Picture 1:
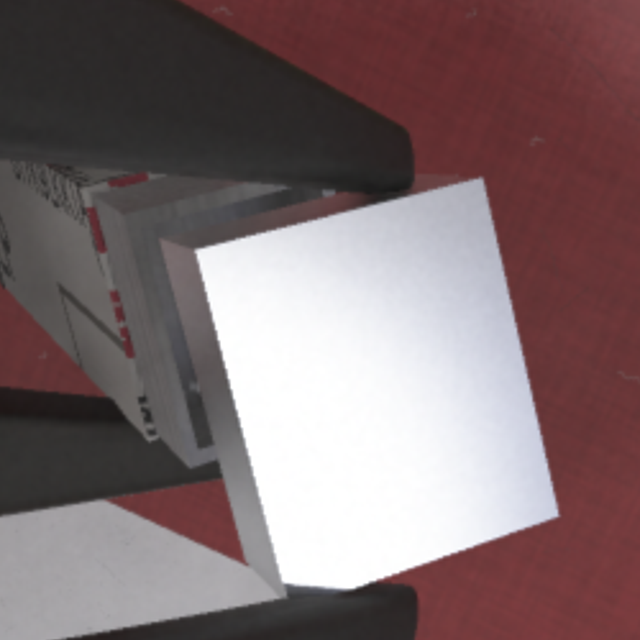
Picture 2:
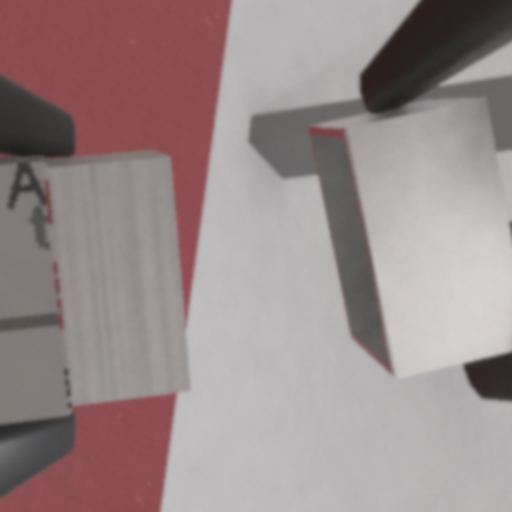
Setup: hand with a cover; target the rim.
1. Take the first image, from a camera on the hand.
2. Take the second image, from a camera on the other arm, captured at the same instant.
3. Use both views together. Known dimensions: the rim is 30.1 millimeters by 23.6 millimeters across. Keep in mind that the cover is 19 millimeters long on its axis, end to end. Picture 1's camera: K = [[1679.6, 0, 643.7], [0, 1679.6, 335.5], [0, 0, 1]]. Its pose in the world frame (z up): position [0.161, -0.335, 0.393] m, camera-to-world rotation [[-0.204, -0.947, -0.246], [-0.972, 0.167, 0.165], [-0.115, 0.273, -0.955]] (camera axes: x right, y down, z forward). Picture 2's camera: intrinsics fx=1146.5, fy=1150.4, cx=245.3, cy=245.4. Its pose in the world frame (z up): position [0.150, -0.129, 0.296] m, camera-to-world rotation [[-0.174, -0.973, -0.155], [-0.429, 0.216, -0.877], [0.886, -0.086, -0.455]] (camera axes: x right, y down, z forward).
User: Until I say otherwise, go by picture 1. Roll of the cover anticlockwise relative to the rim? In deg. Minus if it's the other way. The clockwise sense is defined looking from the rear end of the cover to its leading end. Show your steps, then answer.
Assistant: Across its leading end, its midline runs from x=292, y=204 to x=371, y=519
Matched to the rim, that would run from x=291, y=205 to x=373, y=518
So it's rolled about 1° clockwise
Answer: -1
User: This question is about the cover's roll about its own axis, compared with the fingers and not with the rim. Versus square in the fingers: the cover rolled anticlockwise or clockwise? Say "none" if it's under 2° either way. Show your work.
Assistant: Across its leading end, its midline runs from x=292, y=204 to x=371, y=519
Square in the fingers, that would run from x=336, y=200 to x=329, y=527
So it's rolled about 15° anticlockwise
Answer: Anticlockwise
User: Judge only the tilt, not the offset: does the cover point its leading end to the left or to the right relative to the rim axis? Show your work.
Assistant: Leading end at x=333, y=365
10 mm back along its center line: x=360, y=378
If it were straight, that would be at x=368, y=389
The difference has a component of 7.2 px to the left
At about 9.98 px/mm, that's 7.2 / 9.98 = 0.7 mm
Its rear end leans asin(0.7 / 10) = 4° that way, so its leading end points to the right
Answer: Right
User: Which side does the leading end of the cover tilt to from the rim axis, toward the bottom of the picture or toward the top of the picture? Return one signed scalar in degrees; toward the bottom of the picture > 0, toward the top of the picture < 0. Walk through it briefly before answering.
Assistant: Leading end at x=333, y=365
10 mm back along its center line: x=360, y=378
If it were straight, that would be at x=368, y=389
The difference has a component of 11.8 px toward the top of the picture
At about 10.04 px/mm, that's 11.8 / 10.04 = 1.2 mm
Its rear end leans asin(1.2 / 10) = 7° that way, so its leading end points toward the bottom of the picture
Answer: 7
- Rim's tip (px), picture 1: x=259, y=314
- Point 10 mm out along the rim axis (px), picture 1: x=287, y=333
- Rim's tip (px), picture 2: x=170, y=263
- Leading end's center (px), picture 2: x=348, y=244
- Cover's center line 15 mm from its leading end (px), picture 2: x=449, y=220
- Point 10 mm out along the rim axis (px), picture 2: x=242, y=255
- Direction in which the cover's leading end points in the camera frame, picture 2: [-0.97, 0.22, -0.09]
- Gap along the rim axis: 25.1 mm
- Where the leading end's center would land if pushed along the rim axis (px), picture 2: x=170, y=263
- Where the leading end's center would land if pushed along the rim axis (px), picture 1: x=257, y=315
